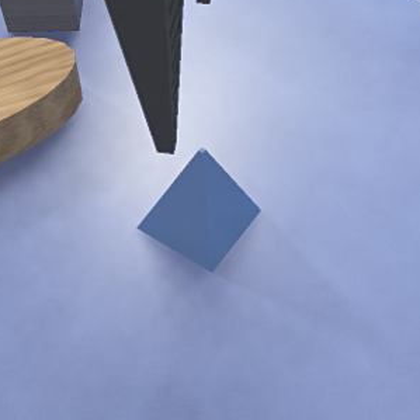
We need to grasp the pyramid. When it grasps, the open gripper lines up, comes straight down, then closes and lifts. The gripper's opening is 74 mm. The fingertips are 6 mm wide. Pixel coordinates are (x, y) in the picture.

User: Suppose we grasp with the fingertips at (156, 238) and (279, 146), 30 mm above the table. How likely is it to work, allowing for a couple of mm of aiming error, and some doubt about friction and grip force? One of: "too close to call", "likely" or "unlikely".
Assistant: unlikely
